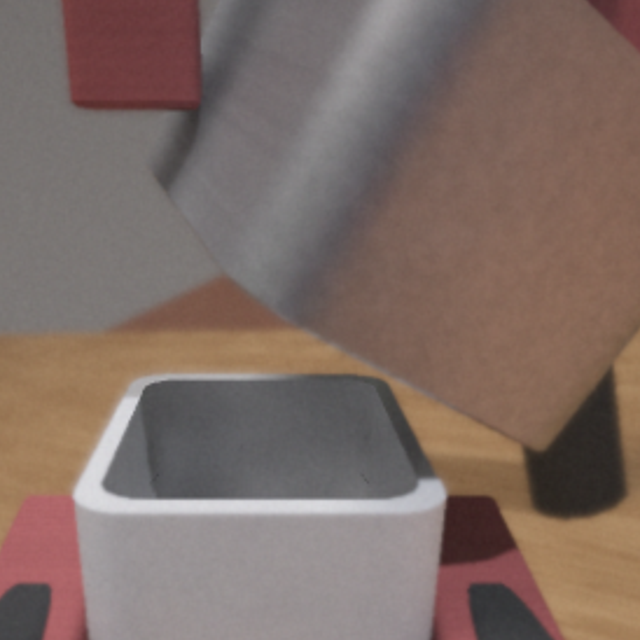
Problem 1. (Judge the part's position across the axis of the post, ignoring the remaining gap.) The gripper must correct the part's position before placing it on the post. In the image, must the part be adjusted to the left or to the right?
To the left
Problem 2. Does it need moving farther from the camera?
No.
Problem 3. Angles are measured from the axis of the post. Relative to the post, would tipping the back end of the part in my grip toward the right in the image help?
No
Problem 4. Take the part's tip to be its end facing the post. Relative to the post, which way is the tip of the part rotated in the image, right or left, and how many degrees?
Left, 30 degrees
